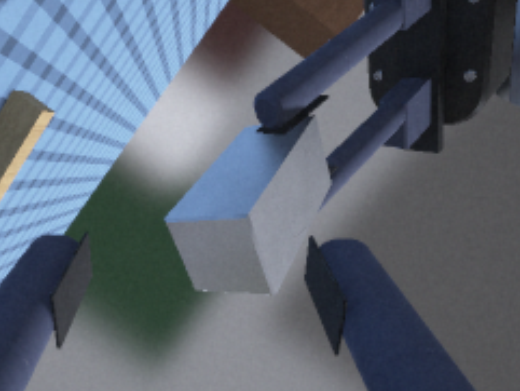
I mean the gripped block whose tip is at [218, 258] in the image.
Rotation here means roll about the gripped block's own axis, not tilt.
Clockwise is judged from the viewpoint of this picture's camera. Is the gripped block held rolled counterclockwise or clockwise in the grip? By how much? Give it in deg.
counterclockwise, 6 deg
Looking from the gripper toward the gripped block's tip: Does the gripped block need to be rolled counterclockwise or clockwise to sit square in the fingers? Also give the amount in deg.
counterclockwise, 6 deg
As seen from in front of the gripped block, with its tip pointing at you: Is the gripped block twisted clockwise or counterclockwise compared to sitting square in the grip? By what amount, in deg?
counterclockwise, 6 deg
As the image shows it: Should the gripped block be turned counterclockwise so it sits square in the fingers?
no
